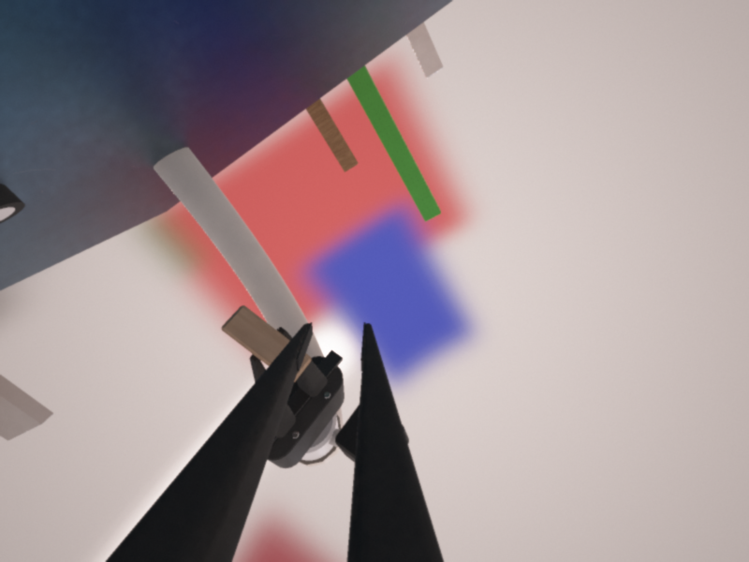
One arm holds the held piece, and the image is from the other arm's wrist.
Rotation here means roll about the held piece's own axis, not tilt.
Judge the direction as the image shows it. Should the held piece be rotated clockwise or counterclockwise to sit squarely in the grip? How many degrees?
clockwise, 4°

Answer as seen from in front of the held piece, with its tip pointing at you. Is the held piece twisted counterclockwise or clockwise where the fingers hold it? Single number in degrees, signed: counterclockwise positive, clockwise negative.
+4

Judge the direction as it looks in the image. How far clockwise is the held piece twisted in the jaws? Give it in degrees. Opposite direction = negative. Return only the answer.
-4

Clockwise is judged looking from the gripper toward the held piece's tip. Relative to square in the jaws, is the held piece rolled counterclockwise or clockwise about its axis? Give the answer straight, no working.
clockwise
